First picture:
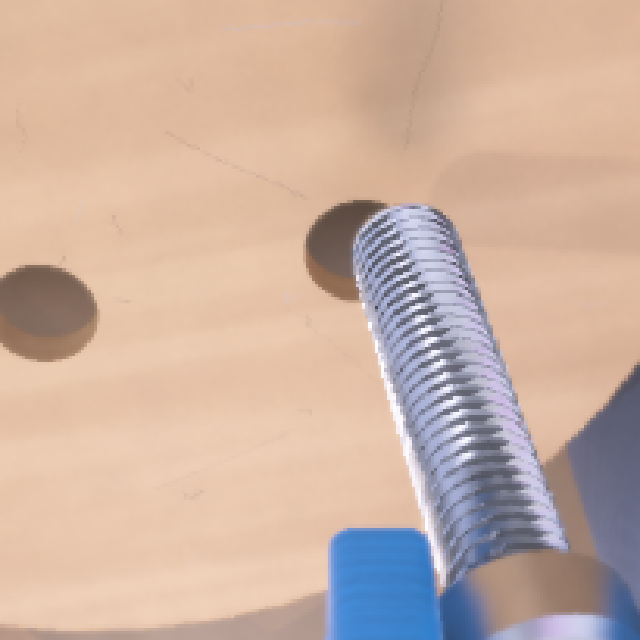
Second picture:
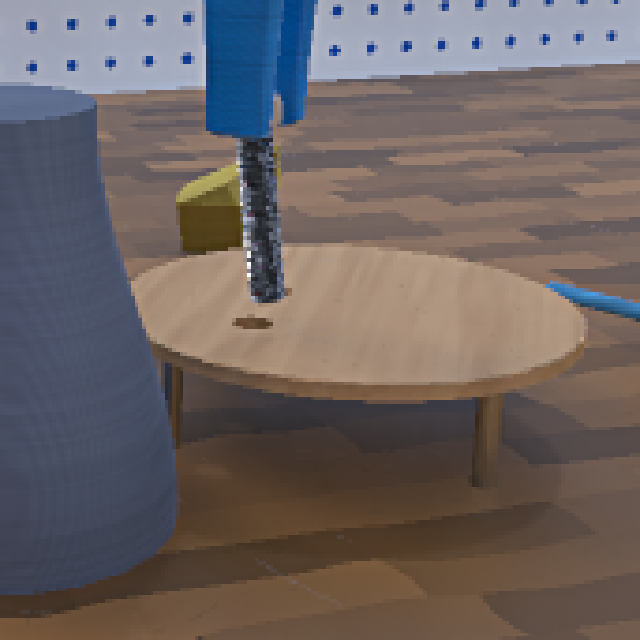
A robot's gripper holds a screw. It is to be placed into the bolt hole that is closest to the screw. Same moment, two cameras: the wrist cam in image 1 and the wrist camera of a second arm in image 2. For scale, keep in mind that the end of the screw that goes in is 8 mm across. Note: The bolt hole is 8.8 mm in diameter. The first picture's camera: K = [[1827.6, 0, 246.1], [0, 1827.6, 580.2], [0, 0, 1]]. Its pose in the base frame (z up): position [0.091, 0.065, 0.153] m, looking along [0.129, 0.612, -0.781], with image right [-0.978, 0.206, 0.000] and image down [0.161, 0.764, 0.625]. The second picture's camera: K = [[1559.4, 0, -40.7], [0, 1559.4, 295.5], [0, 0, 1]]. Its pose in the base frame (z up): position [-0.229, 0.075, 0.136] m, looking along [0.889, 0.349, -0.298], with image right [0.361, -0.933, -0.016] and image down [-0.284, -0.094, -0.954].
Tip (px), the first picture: (404, 247)
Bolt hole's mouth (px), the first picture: (361, 251)
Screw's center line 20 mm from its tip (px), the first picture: (459, 419)
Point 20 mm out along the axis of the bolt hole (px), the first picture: (375, 394)
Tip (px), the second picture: (267, 298)
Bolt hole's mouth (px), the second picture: (252, 323)
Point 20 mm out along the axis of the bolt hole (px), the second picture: (256, 235)
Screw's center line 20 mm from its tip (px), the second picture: (260, 210)
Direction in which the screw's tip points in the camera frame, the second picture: [0.15, 0.93, 0.34]
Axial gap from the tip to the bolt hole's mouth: 7.1 mm
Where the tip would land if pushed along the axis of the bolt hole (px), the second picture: (266, 329)
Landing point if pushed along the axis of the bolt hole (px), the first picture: (397, 201)
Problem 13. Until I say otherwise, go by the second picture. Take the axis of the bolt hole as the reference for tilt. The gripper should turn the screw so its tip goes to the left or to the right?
So the tip goes to the left.
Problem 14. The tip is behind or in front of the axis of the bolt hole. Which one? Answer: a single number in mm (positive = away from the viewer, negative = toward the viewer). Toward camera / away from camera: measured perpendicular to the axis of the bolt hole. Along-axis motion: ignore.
-4.0
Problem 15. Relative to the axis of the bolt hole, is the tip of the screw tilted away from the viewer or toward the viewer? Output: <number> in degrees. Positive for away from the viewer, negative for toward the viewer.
4
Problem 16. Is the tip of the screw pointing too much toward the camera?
No
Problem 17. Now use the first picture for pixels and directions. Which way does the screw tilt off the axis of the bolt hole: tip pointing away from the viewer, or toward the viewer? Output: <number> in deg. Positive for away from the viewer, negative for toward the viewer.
-6
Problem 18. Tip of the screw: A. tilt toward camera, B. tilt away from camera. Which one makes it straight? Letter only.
B
